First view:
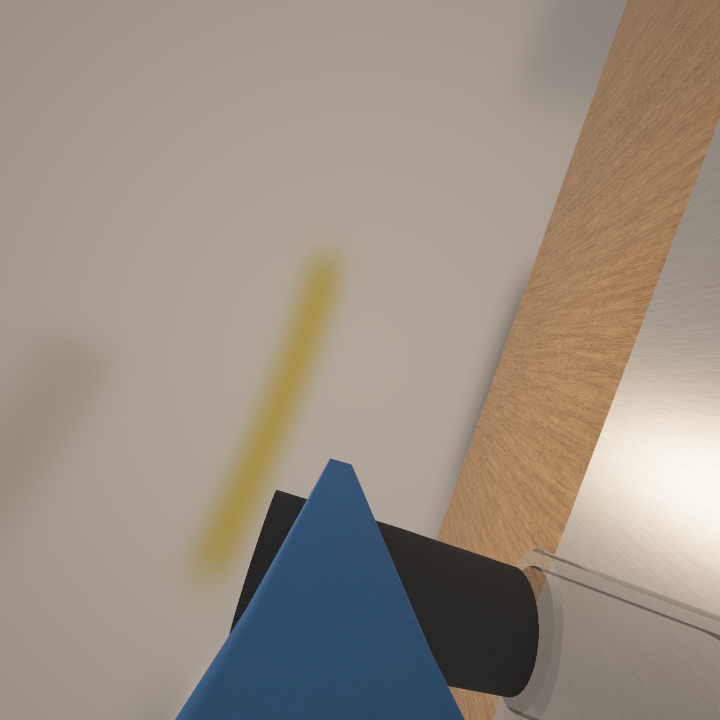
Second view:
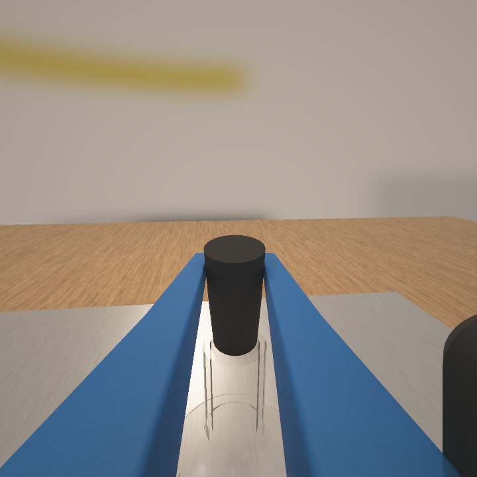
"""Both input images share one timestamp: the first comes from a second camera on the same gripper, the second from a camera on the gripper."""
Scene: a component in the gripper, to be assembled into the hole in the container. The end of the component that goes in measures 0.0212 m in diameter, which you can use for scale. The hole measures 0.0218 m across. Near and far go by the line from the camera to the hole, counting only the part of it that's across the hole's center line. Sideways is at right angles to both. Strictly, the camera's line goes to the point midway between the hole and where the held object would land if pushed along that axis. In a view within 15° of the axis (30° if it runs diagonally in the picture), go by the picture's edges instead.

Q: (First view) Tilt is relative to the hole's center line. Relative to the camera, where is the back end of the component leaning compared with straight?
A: Toward the camera
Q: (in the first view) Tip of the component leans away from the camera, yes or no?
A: Yes
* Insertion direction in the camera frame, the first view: [0.94, 0.32, -0.10]
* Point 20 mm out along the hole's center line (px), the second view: [234, 301]
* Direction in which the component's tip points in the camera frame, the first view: [0.96, 0.29, 0.06]
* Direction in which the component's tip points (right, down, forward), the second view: [0.00, 0.91, 0.42]
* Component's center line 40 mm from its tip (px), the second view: [234, 256]
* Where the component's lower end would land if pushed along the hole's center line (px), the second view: [235, 343]
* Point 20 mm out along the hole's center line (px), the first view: [408, 588]
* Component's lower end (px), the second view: [235, 338]
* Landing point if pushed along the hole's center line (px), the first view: [522, 632]
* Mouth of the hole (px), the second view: [234, 343]
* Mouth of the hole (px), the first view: [522, 633]
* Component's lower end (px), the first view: [507, 626]
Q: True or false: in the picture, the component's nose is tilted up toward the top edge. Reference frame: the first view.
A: True
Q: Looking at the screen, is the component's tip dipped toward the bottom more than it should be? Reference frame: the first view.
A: No
